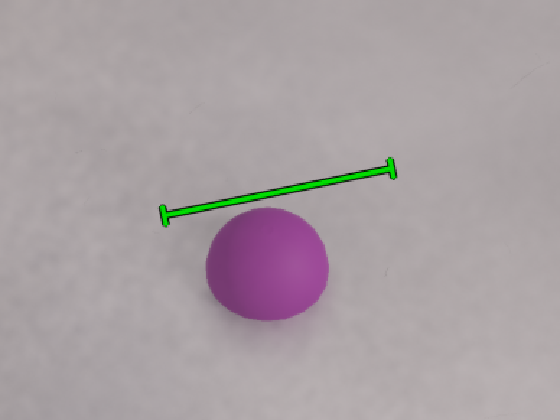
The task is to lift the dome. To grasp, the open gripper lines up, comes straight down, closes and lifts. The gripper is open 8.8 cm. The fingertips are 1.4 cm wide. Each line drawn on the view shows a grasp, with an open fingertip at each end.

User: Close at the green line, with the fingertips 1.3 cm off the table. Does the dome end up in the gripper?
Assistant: No
